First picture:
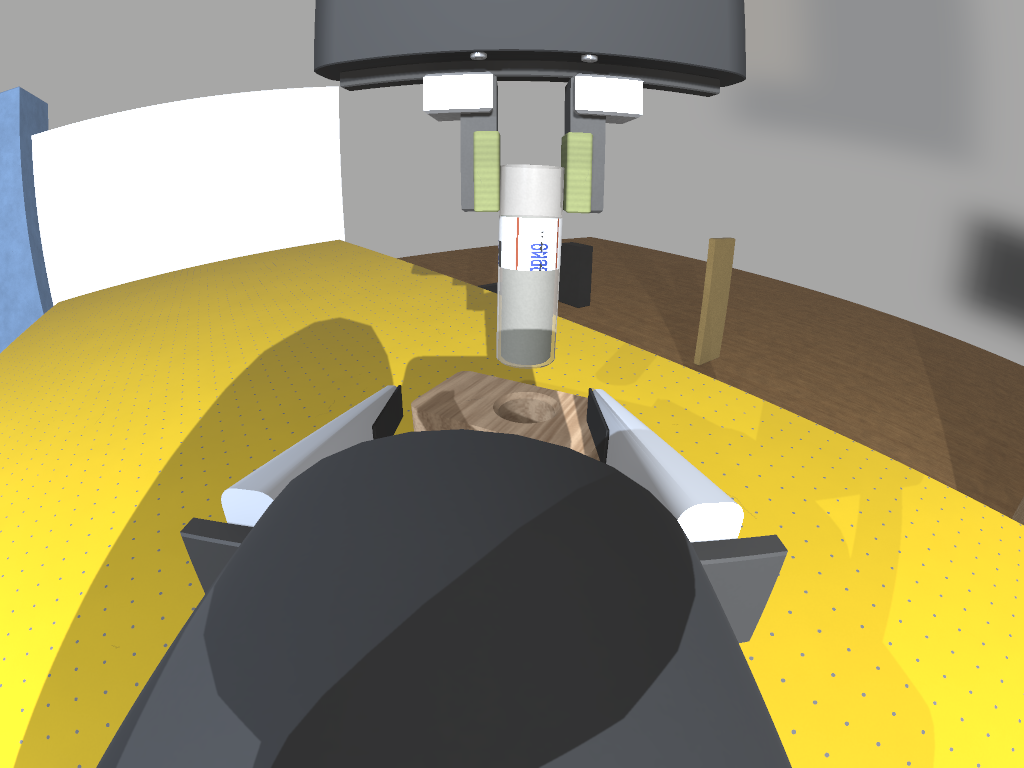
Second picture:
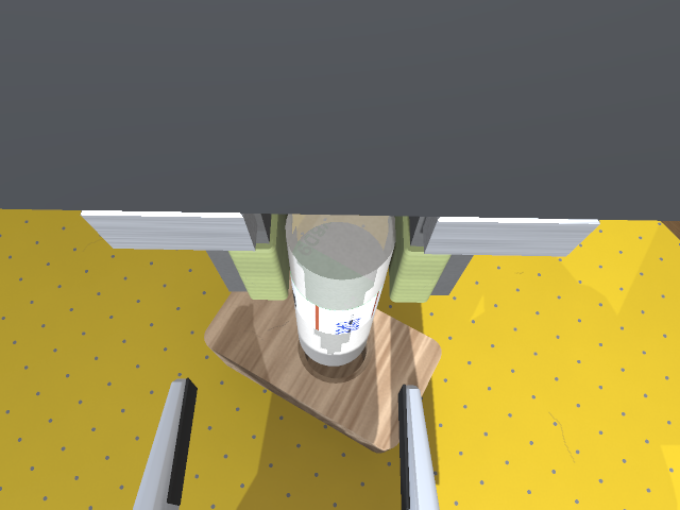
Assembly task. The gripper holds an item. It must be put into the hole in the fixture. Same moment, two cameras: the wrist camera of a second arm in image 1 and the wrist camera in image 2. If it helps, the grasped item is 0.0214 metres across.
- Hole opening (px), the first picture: (526, 406)
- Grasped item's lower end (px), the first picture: (525, 359)
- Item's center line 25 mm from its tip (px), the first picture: (528, 292)
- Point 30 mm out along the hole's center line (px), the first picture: (527, 332)
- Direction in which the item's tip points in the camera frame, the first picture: [-0.03, 0.93, 0.38]
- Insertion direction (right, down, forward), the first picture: [0.00, 0.91, 0.42]
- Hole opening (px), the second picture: (335, 345)
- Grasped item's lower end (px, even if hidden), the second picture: (333, 332)
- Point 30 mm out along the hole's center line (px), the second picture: (335, 321)
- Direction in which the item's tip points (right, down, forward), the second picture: [-0.03, 0.42, 0.91]
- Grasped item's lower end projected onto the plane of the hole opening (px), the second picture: (333, 347)
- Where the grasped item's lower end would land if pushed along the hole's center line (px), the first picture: (524, 407)
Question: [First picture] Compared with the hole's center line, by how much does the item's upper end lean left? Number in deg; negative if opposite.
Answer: -1.4
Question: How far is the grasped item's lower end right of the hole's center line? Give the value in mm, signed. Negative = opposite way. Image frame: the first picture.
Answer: -0.7
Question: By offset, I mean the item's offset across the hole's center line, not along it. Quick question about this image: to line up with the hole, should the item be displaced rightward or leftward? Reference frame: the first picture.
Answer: It should be displaced rightward.
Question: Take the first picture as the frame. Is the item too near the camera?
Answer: Yes
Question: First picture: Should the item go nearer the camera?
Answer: No
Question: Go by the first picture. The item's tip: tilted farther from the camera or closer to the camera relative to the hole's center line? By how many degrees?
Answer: 2.5 degrees closer
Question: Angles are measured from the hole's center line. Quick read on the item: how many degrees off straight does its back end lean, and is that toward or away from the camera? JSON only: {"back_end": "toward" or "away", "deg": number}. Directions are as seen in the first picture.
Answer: {"back_end": "away", "deg": 2.5}
